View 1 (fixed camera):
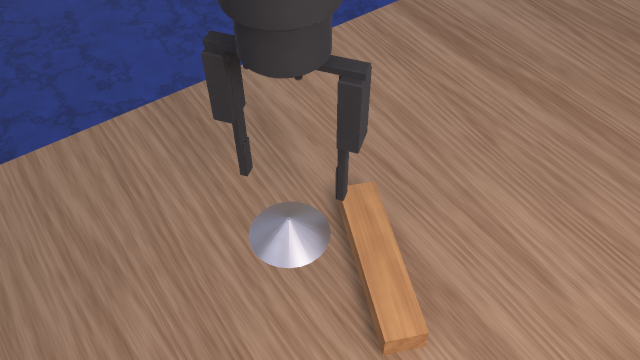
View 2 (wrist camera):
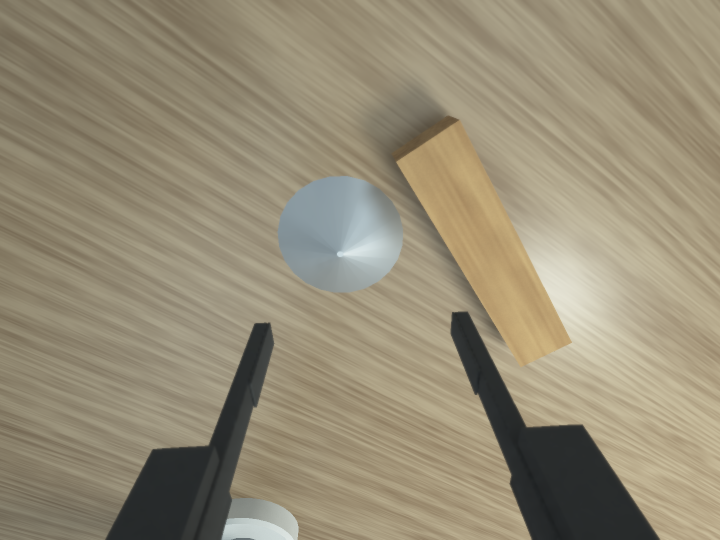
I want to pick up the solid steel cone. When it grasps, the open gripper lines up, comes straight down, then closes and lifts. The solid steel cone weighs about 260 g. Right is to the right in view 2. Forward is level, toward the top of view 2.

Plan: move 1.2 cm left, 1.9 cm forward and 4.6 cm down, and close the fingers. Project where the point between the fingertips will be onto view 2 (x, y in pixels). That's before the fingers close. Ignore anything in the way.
(335, 242)

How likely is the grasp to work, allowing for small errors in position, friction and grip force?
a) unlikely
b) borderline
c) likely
a
